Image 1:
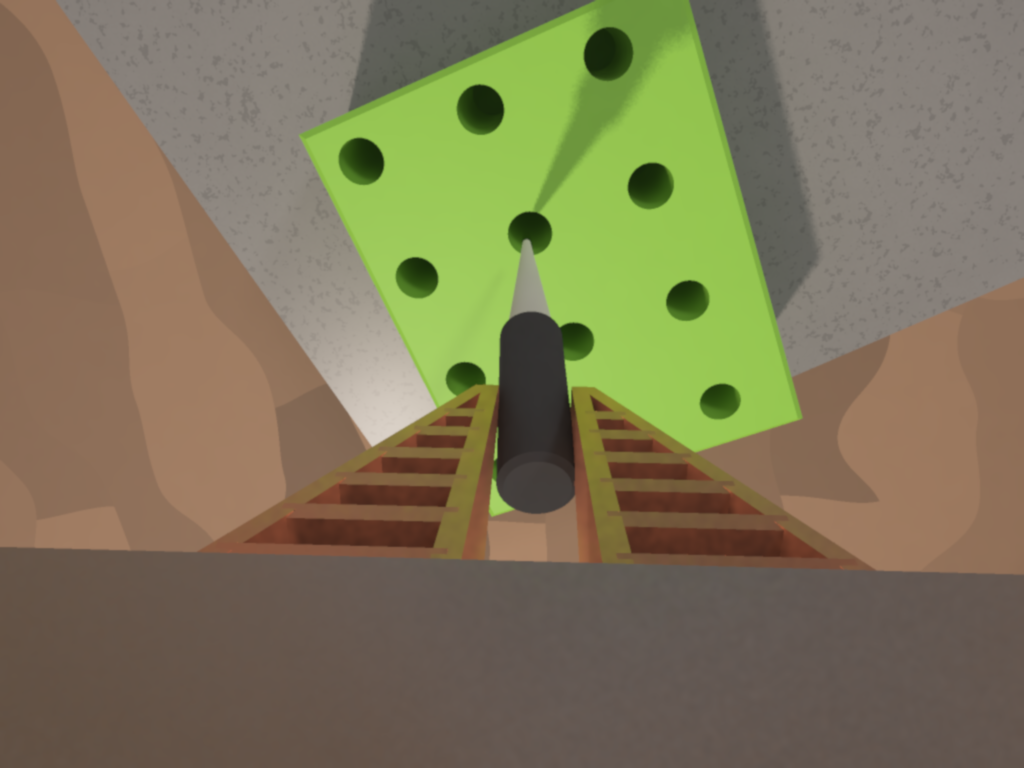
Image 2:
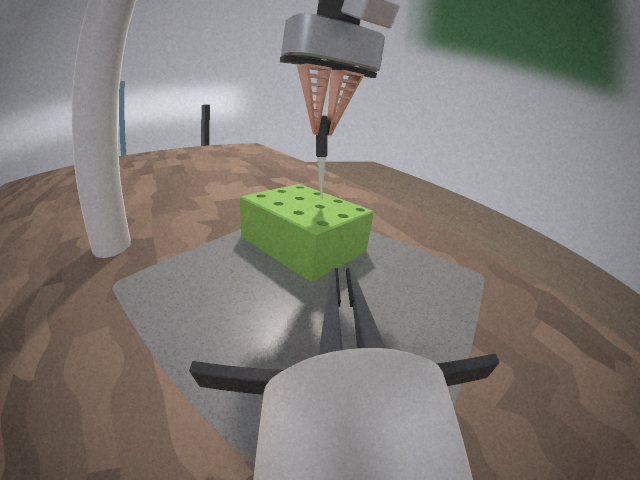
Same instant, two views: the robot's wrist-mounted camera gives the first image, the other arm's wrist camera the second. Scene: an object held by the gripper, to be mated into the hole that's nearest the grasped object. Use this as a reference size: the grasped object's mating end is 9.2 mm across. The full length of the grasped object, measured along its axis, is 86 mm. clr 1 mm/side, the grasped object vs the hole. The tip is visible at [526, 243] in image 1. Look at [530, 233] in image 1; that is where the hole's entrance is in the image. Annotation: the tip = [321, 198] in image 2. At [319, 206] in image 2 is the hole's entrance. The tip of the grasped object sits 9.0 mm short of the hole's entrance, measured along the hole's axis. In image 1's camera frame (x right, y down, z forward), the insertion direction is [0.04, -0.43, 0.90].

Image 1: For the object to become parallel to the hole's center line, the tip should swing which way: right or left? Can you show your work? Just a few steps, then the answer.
Tip at [526, 243]
50 mm back along its center line: [531, 352]
If it were straight, that would be at [521, 317]
The difference has a component of 10.7 px right
At about 5.61 px/mm, that's 10.7 / 5.61 = 1.9 mm
Its tail end leans asin(1.9 / 50) = 2° that way, so its tip points left
So: Right

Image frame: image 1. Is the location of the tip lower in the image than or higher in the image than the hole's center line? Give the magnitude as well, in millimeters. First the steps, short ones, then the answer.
Tip at [526, 243], hole at [530, 233]
Gap along the axis ≈ 9.0 mm
Pushed straight in, it lands at [527, 233]
Its miss has a component of 0.1 px down in the image
Scale that way ≈ 3.99 px/mm
Offset = 0.1 / 3.99 = 0.0 mm
So: 0.0 mm

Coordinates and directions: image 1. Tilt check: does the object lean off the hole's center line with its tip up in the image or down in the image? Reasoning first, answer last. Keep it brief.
Tip at [526, 243]
50 mm back along its center line: [531, 352]
If it were straight, that would be at [521, 317]
The difference has a component of 35.9 px down in the image
At about 5.21 px/mm, that's 35.9 / 5.21 = 6.9 mm
Its tail end leans asin(6.9 / 50) = 8° that way, so its tip points up in the image
So: Up
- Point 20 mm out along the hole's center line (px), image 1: [528, 256]
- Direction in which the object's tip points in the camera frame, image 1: [0.00, -0.55, 0.83]
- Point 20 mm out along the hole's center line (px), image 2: [321, 188]
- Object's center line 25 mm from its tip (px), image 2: [321, 175]
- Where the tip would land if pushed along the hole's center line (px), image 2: [320, 206]

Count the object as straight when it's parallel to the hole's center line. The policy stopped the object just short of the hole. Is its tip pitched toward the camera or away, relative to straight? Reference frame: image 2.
Its tip is pitched toward the camera.

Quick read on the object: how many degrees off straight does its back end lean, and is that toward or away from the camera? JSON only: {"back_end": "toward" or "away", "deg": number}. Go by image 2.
{"back_end": "away", "deg": 6}
